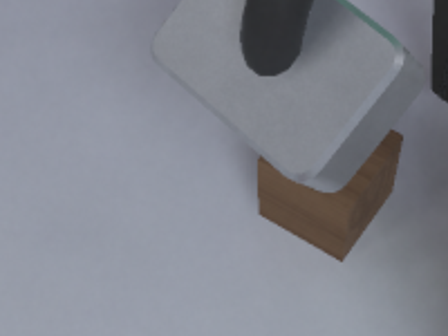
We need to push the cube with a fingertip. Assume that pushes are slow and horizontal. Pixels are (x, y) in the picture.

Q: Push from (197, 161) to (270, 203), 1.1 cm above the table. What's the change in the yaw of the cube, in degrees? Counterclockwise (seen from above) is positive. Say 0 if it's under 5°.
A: 22
